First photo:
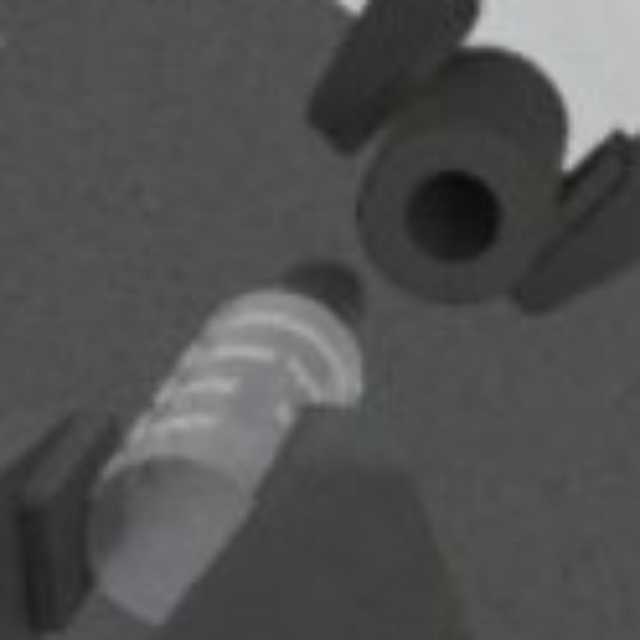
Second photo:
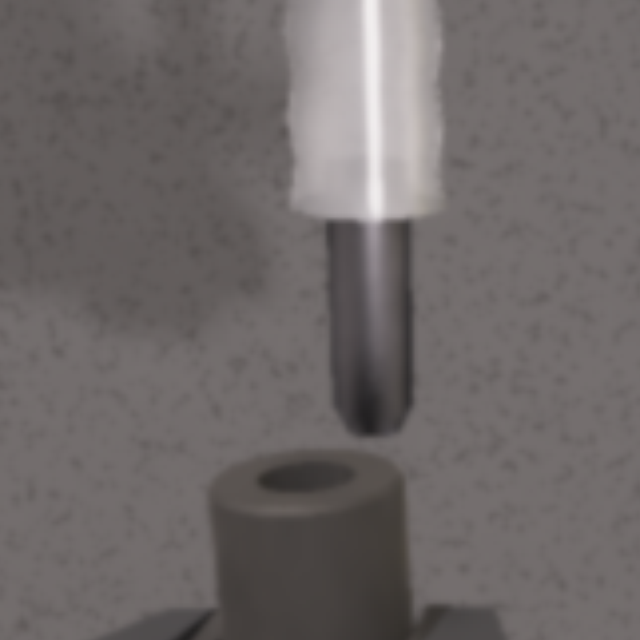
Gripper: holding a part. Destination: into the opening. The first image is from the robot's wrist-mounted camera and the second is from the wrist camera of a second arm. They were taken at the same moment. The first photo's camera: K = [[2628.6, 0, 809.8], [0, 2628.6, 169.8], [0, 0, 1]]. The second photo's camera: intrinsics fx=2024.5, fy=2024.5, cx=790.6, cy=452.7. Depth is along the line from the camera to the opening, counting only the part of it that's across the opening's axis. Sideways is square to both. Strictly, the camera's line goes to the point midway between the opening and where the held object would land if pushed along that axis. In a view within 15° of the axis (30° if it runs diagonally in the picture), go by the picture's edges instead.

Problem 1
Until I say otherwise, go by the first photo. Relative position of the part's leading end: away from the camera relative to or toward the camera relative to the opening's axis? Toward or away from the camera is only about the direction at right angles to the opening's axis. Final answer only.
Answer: away

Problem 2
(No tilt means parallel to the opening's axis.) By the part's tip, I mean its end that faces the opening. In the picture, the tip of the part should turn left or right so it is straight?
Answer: left

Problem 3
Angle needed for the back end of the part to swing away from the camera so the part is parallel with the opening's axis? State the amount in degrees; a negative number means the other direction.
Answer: 1

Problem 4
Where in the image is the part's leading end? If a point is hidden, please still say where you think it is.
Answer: (327, 289)

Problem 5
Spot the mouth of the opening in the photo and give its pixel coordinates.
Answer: (453, 217)

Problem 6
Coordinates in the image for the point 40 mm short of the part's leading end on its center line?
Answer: (195, 509)

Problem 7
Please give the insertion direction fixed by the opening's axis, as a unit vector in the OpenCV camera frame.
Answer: [-0.02, -0.29, 0.96]

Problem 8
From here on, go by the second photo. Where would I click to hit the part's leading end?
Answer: (373, 430)

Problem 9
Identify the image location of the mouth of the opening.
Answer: (306, 476)

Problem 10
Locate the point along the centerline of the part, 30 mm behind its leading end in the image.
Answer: (363, 25)

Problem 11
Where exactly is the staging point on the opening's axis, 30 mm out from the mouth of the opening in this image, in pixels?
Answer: (269, 46)

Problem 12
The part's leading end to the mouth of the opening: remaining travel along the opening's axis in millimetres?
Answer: 0 mm

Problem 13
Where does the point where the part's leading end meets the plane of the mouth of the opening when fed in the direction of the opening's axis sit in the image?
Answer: (374, 433)

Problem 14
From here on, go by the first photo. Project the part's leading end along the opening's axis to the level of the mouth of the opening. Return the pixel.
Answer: (328, 288)
